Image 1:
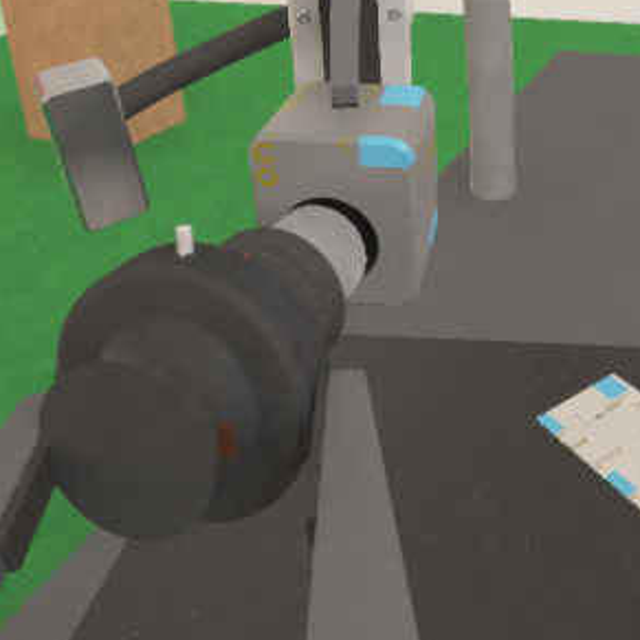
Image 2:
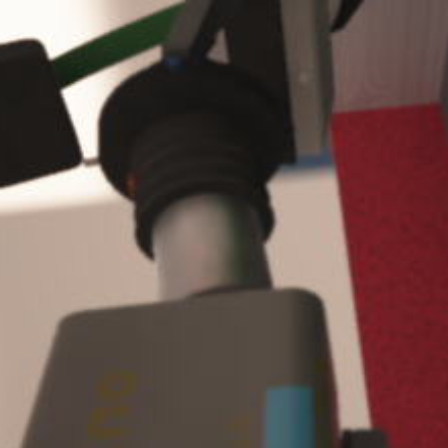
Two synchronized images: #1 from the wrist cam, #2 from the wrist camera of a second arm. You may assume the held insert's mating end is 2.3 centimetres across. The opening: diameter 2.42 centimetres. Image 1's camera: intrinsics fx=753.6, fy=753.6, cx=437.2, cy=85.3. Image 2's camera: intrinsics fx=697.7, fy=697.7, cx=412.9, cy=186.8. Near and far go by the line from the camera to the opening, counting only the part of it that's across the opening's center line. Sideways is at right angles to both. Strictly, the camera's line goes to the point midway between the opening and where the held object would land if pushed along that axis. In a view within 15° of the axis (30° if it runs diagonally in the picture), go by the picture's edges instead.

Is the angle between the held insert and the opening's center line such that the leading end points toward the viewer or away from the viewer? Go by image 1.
away
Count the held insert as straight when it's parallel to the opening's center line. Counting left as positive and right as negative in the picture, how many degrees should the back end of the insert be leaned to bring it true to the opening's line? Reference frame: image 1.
-10°
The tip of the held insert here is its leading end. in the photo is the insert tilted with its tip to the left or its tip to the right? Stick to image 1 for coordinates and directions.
right
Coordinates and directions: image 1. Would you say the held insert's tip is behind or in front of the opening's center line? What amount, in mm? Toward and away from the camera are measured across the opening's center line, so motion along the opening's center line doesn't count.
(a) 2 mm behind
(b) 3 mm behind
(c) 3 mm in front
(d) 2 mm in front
c
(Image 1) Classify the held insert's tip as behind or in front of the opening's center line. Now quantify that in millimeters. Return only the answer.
in front, 3 mm
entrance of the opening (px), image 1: (328, 242)
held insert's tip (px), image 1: (320, 251)
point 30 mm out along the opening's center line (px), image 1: (289, 322)
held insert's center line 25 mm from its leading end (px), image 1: (272, 300)
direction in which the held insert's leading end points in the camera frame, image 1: [0.23, -0.18, 0.96]
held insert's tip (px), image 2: (221, 319)
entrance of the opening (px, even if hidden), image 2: (234, 351)
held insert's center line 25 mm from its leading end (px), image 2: (207, 227)
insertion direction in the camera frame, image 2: [0.13, 0.66, -0.74]
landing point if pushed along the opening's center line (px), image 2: (217, 355)
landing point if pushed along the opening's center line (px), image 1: (330, 231)
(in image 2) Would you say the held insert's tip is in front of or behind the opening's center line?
behind
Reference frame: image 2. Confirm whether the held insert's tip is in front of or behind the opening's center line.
behind
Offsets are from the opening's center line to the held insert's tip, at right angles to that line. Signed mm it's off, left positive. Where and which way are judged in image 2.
3 mm
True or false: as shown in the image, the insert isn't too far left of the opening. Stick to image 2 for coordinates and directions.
False
